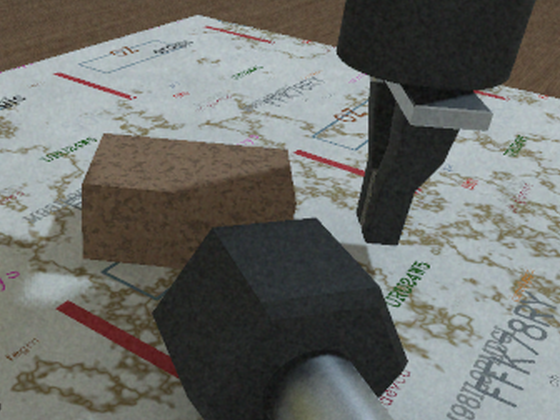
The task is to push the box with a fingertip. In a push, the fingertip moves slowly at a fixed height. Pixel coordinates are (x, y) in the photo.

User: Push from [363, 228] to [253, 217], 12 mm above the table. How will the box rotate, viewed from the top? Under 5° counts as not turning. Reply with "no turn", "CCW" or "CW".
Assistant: no turn
